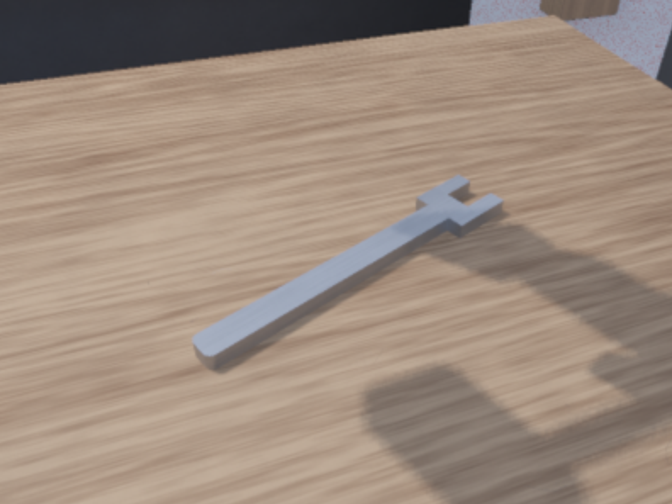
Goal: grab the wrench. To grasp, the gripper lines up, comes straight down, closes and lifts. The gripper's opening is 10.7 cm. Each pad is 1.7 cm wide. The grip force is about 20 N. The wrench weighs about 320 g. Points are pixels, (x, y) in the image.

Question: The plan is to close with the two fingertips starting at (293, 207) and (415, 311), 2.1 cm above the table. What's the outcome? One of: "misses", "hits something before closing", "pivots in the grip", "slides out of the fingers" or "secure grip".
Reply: misses
